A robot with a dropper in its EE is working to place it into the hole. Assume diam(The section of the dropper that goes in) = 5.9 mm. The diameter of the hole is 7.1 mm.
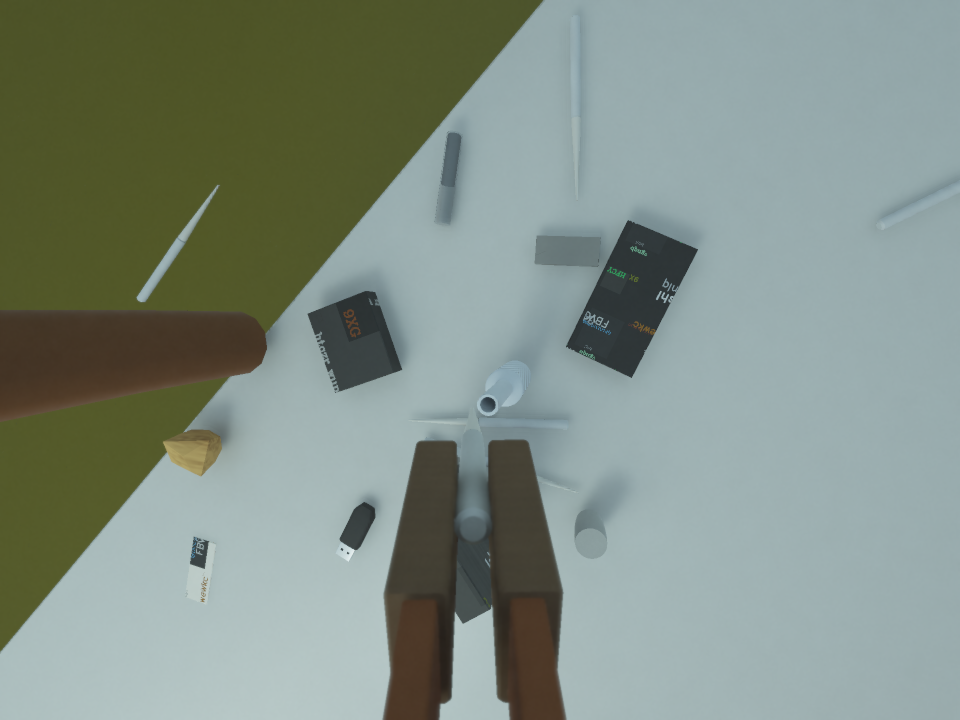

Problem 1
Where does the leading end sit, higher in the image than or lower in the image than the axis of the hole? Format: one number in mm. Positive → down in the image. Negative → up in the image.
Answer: -3
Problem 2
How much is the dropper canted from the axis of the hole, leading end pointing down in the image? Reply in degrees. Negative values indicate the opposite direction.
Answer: +0.6
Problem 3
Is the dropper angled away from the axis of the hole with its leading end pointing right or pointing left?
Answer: left
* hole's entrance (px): (487, 404)
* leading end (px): (472, 408)
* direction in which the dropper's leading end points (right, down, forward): [-0.02, -0.07, 1.00]
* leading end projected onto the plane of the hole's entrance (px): (484, 397)
